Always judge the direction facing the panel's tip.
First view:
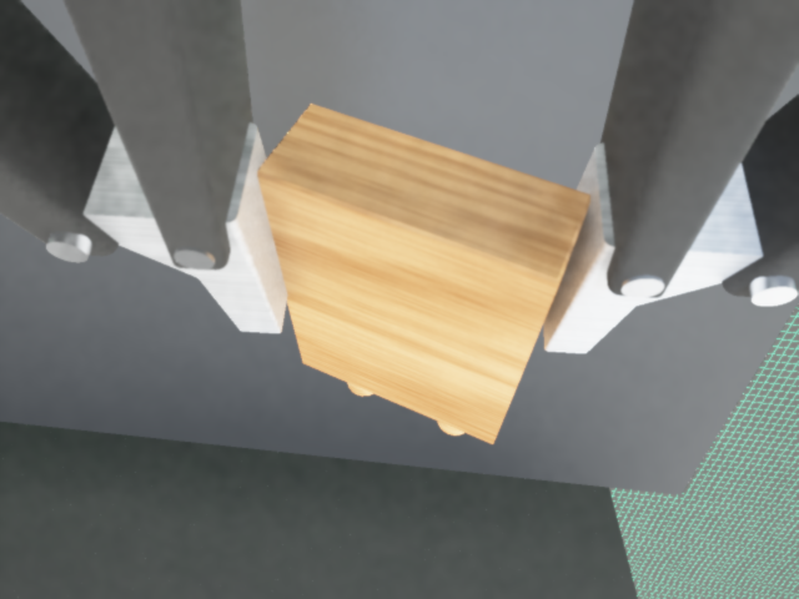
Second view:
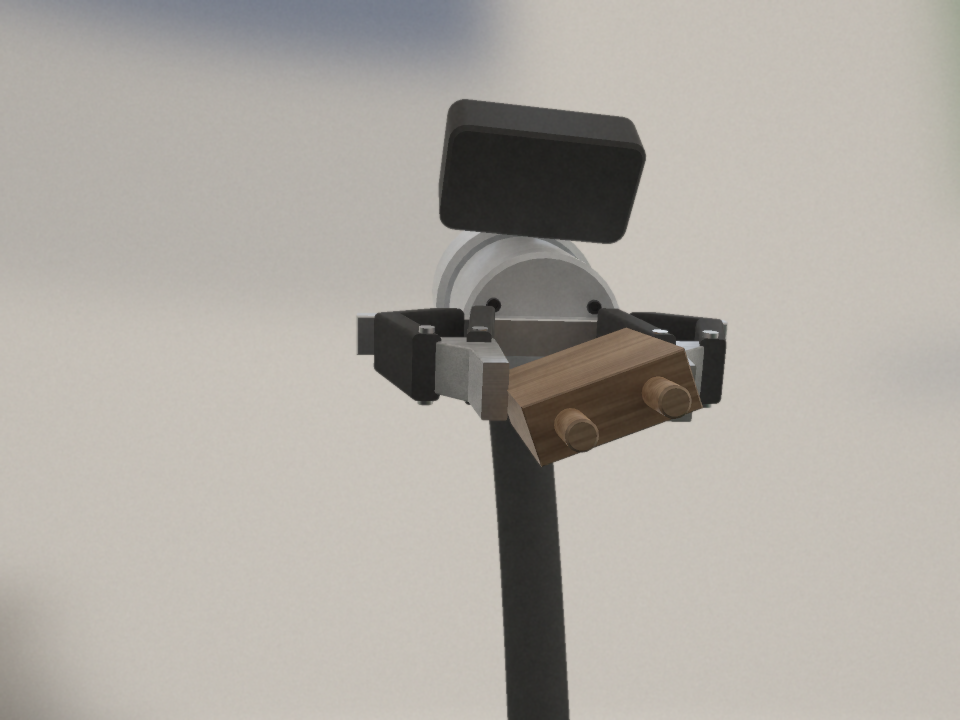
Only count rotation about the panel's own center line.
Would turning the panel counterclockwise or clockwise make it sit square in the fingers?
clockwise

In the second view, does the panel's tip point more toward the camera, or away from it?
toward

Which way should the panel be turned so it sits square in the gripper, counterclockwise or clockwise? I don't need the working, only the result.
clockwise
